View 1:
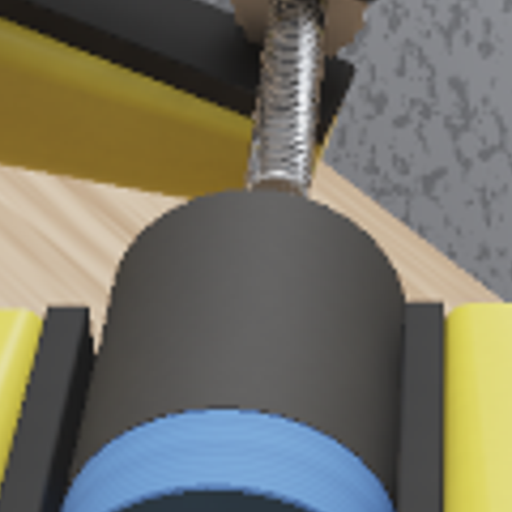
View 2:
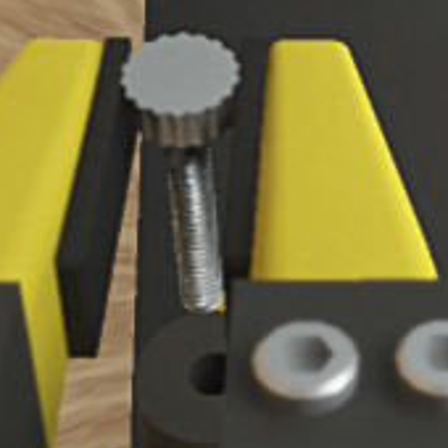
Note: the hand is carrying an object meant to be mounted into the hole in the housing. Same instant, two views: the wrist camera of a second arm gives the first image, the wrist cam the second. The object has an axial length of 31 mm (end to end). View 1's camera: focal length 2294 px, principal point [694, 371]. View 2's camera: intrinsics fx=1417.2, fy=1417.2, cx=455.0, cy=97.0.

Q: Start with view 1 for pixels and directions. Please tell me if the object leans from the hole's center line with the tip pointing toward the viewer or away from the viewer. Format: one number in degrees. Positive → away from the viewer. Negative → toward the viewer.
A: 0
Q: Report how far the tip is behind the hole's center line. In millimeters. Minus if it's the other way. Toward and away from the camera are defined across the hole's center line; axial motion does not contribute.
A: 1
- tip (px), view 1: [275, 202]
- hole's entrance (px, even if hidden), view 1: [259, 315]
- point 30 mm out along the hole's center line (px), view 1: [291, 62]
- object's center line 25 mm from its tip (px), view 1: [298, 14]
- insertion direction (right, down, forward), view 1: [0.08, 0.58, -0.81]
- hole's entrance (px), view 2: [214, 373]
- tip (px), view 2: [202, 297]
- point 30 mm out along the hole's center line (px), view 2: [195, 184]
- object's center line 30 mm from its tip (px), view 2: [181, 79]
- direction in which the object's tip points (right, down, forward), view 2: [-0.07, 0.70, 0.71]
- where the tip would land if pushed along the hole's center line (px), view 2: [209, 372]
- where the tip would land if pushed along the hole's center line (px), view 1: [261, 323]
